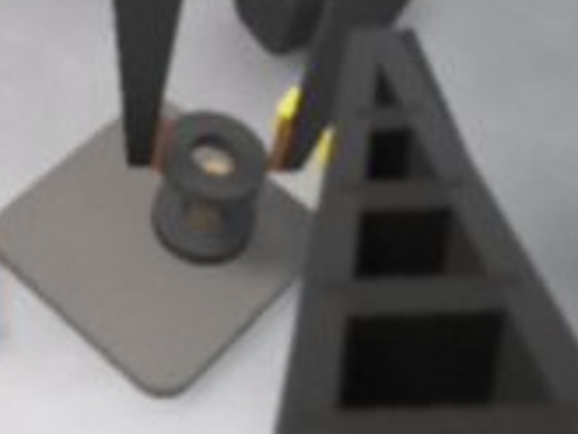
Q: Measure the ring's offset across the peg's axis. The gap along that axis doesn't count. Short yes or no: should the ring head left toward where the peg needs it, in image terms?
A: No
